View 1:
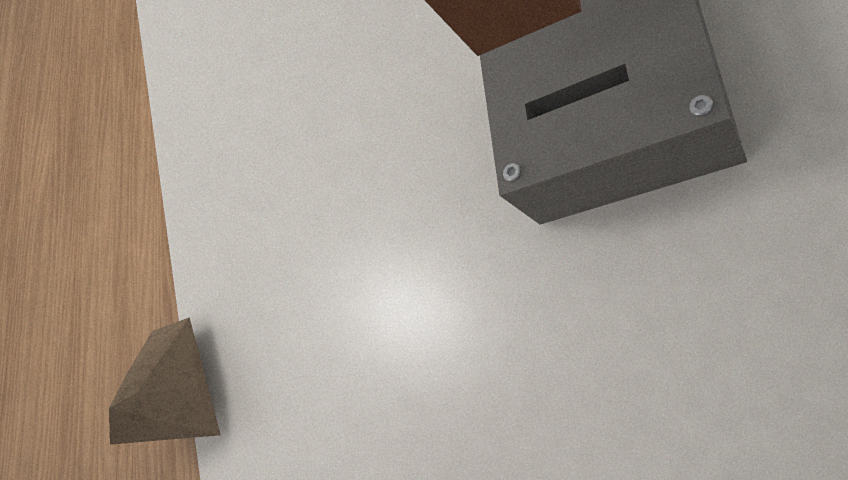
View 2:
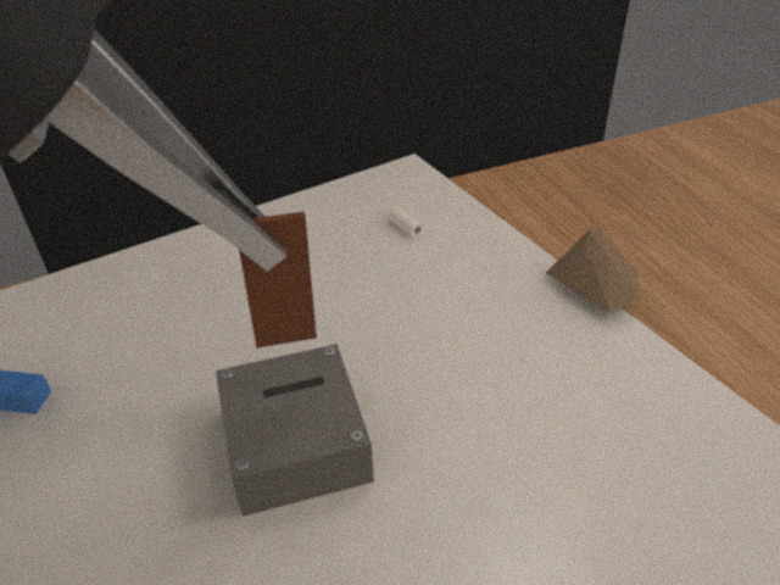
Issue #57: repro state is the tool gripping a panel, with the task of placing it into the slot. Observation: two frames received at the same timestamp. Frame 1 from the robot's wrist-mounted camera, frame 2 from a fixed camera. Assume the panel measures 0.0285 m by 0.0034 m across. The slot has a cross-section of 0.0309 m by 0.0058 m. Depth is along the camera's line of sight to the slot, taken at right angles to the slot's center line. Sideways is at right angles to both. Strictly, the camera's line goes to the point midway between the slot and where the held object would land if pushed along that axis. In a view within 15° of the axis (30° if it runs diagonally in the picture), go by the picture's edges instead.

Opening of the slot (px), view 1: (574, 92)
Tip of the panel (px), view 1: (527, 29)
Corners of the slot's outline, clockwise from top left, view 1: (524, 103), (625, 63), (629, 80), (527, 120)
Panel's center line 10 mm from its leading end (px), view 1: (508, 6)
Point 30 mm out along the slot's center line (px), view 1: (532, 39)
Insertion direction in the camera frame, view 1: [0.54, 0.27, 0.80]
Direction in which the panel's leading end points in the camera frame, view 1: [0.56, 0.30, 0.77]
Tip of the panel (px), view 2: (286, 341)
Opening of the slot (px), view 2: (293, 386)
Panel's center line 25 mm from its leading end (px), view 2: (281, 302)
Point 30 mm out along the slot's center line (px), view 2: (286, 343)
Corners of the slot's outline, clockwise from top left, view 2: (262, 389), (322, 376), (325, 384), (264, 398)
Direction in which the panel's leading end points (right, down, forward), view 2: [-0.01, 0.73, 0.68]
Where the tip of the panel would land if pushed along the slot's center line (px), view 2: (294, 388)
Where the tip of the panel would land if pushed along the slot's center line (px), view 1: (573, 89)
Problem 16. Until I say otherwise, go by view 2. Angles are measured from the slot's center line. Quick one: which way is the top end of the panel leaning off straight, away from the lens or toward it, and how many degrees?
Toward the lens, 3°
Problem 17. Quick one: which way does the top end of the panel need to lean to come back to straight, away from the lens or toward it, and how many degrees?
Away from the lens, 3°
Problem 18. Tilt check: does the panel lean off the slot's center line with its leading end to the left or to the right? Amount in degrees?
1° left
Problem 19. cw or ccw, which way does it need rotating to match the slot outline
ccw
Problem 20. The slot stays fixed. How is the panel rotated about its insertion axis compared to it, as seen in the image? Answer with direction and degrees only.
clockwise 3 degrees
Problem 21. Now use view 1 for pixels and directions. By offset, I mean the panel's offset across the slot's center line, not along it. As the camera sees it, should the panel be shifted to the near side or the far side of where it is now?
the near side
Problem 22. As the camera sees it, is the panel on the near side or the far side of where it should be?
the far side
